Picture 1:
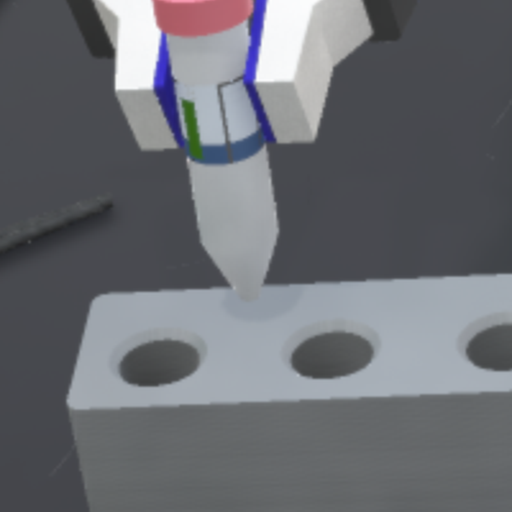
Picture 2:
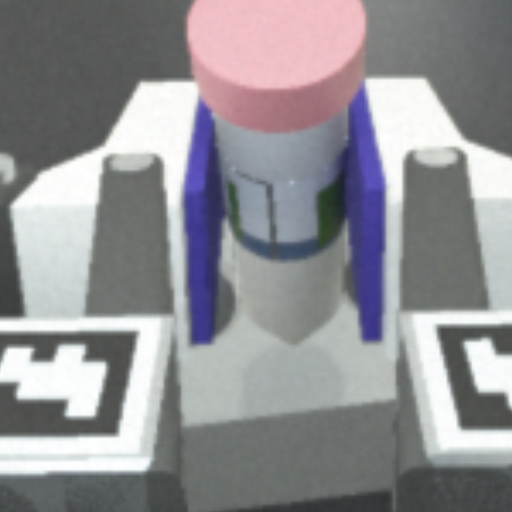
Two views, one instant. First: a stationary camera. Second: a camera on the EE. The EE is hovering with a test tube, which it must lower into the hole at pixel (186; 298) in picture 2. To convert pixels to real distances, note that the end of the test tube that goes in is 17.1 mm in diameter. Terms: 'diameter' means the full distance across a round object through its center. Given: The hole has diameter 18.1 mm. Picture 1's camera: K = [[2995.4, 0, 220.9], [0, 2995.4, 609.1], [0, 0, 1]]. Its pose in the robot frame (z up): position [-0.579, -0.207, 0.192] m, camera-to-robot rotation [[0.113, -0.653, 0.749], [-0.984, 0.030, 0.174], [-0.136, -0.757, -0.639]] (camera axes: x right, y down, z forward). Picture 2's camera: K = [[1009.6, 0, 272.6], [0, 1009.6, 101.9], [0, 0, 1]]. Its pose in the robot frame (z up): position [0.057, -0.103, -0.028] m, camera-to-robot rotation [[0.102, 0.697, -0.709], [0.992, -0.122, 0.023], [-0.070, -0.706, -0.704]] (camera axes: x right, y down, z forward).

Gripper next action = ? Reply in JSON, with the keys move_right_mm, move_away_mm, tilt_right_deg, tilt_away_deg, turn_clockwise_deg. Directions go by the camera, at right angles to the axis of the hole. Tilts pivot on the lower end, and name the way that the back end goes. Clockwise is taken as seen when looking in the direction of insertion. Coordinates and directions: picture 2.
{"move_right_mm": -17.7, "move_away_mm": 14.8, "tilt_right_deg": -1, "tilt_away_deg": 5, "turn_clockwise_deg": 0}
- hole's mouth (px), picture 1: [330, 348]
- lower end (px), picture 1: [249, 296]
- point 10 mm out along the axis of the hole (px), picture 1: [325, 310]
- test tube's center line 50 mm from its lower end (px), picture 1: [216, 91]
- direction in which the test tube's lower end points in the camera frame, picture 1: [0.15, 0.81, 0.57]
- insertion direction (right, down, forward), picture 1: [0.14, 0.76, 0.64]
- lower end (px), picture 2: [293, 333]
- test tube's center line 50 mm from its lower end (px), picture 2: [283, 155]
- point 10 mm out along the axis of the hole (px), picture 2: [178, 266]
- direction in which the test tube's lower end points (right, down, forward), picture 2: [0.04, 0.65, 0.76]
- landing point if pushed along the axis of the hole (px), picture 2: [295, 350]
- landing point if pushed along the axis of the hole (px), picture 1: [252, 316]
